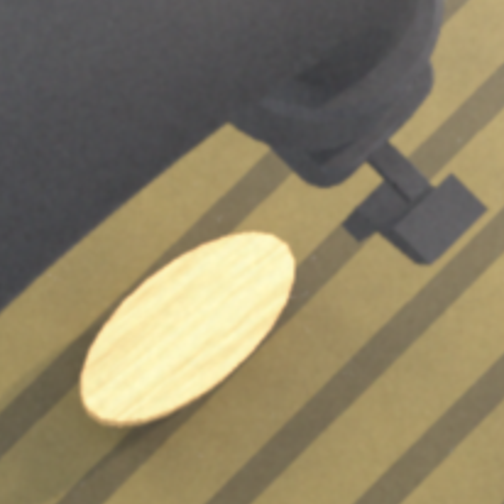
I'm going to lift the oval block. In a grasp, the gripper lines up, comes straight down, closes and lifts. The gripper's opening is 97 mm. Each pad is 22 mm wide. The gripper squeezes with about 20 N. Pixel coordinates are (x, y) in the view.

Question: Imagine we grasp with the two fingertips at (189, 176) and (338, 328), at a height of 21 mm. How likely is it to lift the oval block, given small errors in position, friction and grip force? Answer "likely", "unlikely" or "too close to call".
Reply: too close to call
